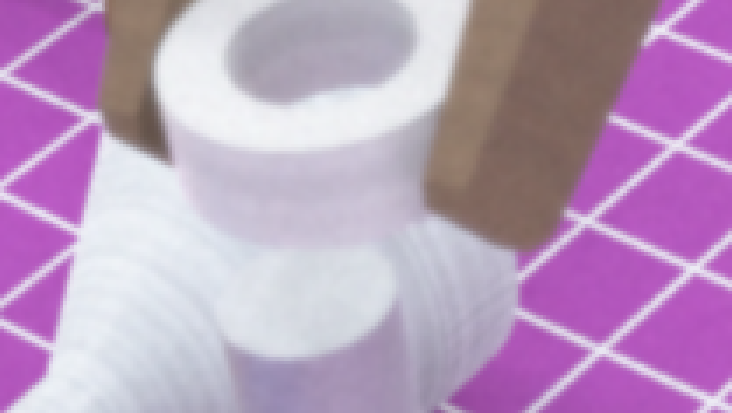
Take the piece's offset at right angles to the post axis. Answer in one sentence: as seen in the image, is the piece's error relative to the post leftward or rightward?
Its error is rightward.
